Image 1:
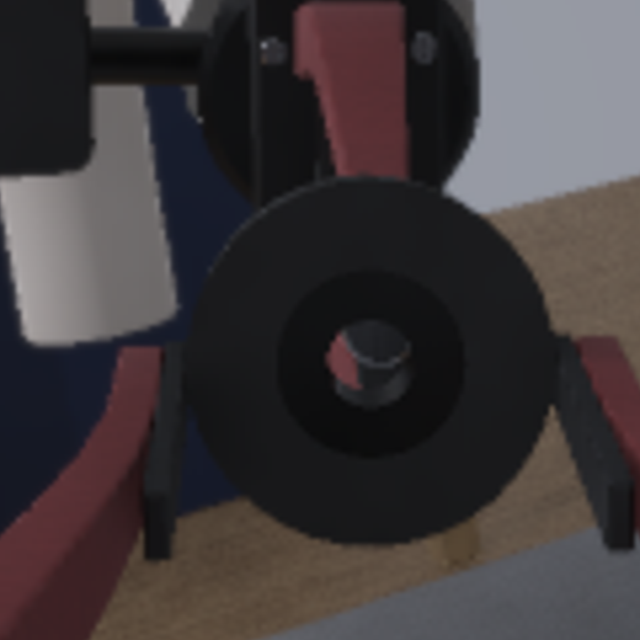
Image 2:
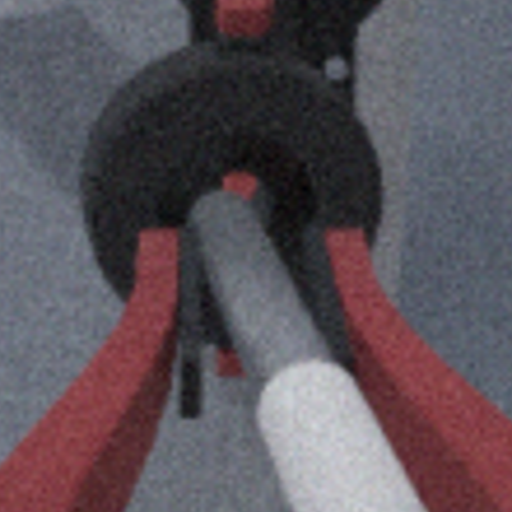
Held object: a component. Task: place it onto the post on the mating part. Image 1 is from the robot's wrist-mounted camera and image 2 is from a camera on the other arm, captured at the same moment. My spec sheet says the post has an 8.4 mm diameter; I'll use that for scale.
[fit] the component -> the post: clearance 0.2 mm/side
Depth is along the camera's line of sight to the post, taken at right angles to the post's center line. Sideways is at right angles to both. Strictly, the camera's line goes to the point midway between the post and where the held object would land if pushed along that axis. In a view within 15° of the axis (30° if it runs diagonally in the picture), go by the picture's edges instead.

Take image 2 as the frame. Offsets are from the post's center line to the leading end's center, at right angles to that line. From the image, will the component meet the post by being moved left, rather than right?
Yes

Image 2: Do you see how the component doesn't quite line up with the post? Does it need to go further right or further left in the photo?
It needs to go further left.
